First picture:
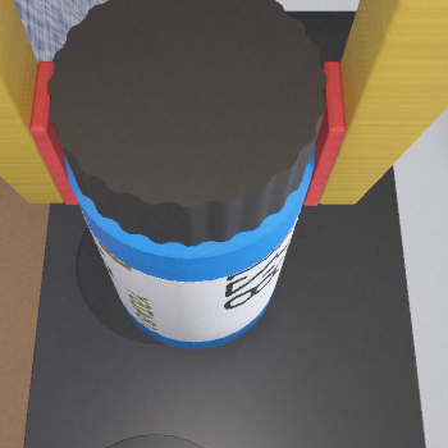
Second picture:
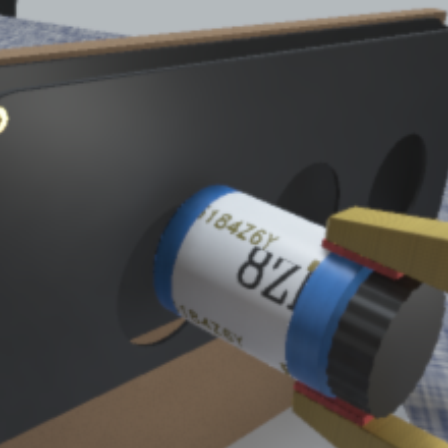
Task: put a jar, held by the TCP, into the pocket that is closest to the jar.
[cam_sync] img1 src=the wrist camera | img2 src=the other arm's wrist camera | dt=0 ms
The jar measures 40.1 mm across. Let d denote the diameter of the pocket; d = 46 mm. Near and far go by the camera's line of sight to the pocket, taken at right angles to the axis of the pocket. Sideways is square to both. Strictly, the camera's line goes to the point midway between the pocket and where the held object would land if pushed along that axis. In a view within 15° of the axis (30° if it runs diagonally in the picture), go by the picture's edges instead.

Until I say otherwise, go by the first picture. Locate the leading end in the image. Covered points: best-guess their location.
[195, 275]
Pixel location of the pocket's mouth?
[162, 260]
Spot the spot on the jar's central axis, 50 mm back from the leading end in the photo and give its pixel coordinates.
[190, 169]
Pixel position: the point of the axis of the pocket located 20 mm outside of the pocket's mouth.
[156, 227]
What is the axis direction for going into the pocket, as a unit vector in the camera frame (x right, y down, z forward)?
[0.01, 0.32, 0.95]
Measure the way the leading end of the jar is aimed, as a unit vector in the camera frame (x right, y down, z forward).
[0.01, 0.32, 0.95]
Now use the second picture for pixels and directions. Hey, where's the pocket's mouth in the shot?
[172, 274]
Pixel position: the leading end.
[195, 246]
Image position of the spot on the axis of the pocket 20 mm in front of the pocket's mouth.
[224, 301]
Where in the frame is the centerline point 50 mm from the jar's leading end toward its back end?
[336, 314]
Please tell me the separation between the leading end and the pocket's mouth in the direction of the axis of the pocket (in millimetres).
3 mm
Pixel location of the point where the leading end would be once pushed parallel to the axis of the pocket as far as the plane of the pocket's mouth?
[188, 243]
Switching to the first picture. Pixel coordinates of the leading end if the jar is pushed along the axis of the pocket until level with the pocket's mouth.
[196, 279]
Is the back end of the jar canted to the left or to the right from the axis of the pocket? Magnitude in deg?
0 deg
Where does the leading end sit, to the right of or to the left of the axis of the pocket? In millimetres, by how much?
right, 8 mm
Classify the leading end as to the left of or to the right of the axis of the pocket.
right
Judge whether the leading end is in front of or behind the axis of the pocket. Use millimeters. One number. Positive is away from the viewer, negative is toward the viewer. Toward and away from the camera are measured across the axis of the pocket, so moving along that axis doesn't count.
-6
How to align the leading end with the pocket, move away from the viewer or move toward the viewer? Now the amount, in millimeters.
away, 6 mm
